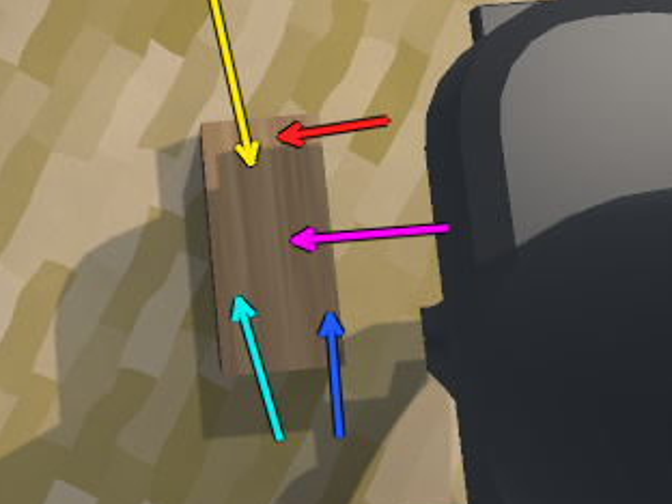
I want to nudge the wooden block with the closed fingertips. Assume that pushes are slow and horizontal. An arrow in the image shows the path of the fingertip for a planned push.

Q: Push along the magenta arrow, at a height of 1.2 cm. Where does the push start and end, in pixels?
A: From (445, 228) to (294, 240)

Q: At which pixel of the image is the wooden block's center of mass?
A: (267, 242)

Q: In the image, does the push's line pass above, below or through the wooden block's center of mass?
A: Through it

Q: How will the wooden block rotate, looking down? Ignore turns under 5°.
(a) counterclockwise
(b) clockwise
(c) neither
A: c
